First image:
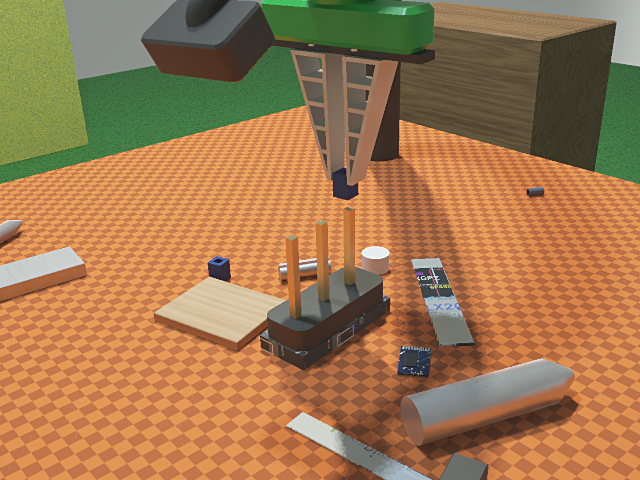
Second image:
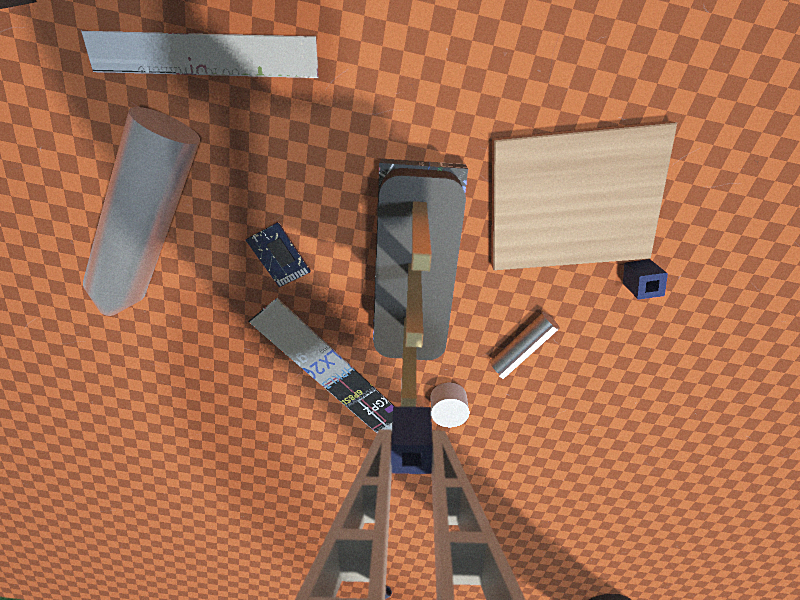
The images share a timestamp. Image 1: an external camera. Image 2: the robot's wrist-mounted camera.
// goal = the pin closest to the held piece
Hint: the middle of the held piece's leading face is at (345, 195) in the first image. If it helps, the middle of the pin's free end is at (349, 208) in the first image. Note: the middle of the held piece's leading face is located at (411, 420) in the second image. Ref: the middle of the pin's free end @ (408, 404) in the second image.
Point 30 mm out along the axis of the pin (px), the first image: (348, 169)
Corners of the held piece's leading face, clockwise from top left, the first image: (332, 196), (343, 190), (359, 194), (348, 200)
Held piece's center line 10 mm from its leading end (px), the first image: (345, 182)
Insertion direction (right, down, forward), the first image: [0.03, 0.90, 0.44]
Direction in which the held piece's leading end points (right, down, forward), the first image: [0.03, 0.90, 0.44]
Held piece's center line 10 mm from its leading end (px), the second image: (411, 440)
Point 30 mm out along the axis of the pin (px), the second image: (407, 467)
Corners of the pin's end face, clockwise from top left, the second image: (402, 399), (415, 400), (414, 410), (401, 409)
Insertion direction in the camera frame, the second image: [0.03, -0.48, 0.88]
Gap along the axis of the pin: 10.1 mm
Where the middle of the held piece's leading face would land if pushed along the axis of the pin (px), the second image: (412, 401)
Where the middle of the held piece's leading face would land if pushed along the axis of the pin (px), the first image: (345, 208)
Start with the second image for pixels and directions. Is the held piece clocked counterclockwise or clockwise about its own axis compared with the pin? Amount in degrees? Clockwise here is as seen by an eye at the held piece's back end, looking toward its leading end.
4 degrees counterclockwise
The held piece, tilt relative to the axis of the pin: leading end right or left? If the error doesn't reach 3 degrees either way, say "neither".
neither
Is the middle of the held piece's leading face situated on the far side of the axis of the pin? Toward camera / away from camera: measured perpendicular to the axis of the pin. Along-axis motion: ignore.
No
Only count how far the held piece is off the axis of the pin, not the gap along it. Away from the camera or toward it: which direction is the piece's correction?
Away from the camera.
